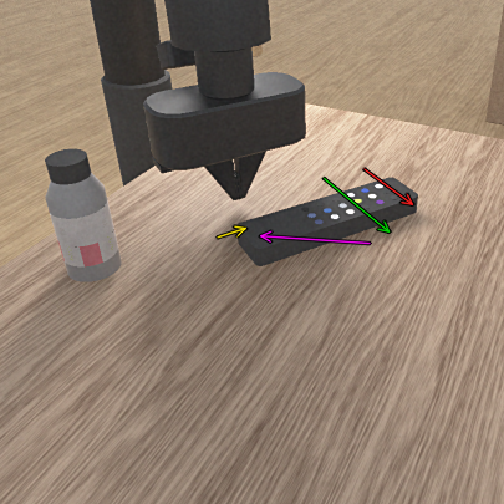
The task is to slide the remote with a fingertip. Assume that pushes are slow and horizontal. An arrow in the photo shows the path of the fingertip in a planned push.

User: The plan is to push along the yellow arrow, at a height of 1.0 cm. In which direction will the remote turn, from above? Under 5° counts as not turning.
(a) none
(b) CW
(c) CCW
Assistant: a
